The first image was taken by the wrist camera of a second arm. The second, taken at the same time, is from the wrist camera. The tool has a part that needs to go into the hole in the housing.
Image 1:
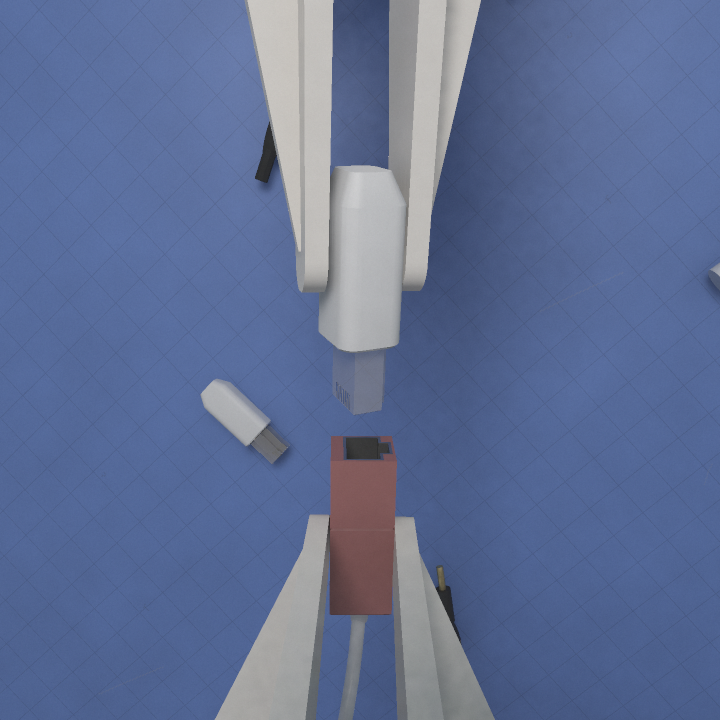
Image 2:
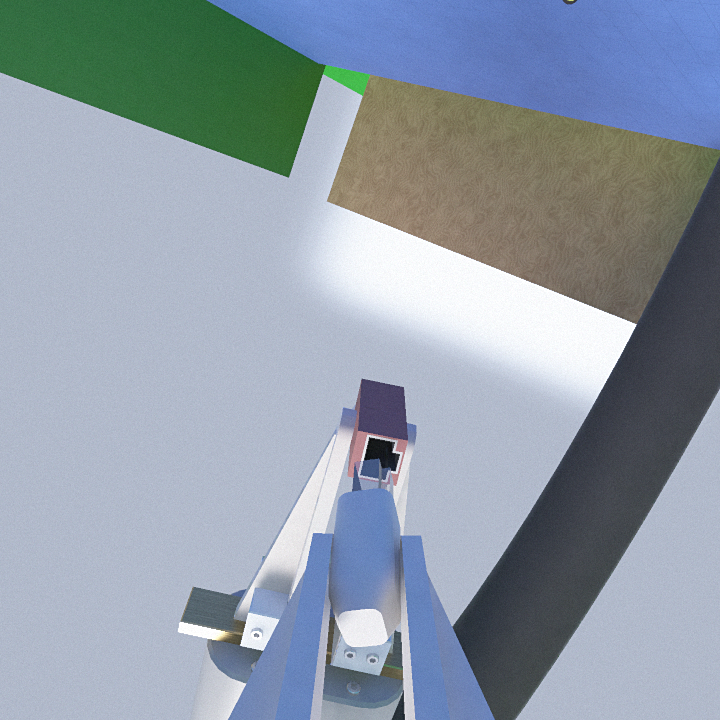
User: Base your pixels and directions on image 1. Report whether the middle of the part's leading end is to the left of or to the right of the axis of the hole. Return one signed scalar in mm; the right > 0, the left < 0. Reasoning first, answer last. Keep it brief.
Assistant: Tip at (356, 402), hole at (362, 448)
Gap along the axis ≈ 10.7 mm
Pushed straight in, it lands at (355, 447)
Its miss has a component of 7.1 px to the left
Scale that way ≈ 4.46 px/mm
Offset = 7.1 / 4.46 = 1.6 mm
Answer: -1.6

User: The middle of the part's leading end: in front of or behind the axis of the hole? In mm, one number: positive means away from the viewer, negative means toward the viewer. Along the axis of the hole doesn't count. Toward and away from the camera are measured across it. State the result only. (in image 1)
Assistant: 0.0

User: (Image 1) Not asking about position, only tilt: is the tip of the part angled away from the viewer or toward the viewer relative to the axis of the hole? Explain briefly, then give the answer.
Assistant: If it were straight, the part would be seen about 71° from end-on
It's seen about 65° from end-on
Its back end leans 71 - 65 = 6° toward the viewer, so its tip points away from the viewer
Answer: away

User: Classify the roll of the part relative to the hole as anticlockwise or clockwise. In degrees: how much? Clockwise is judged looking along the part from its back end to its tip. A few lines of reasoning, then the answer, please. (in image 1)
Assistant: Across its tip, its midline runs from (337, 405) to (374, 399)
Matched to the hole, that would run from (336, 402) to (376, 402)
So it's rolled about 23° anticlockwise
Answer: anticlockwise, 23°
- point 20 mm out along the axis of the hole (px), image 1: (364, 361)
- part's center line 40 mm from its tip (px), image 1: (361, 220)
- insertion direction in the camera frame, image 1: [-0.02, 0.96, 0.27]
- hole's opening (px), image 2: (377, 458)
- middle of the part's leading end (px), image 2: (371, 477)
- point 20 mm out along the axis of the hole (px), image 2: (376, 497)
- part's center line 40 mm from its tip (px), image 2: (365, 591)
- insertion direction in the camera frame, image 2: [0.02, -0.36, 0.93]
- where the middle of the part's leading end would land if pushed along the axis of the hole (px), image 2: (371, 457)

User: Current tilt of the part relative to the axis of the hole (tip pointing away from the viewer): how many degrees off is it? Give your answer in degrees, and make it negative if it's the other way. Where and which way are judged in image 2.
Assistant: -7

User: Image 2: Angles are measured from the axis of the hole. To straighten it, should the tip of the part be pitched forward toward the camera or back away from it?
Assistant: The tip should be pitched back away from the camera.
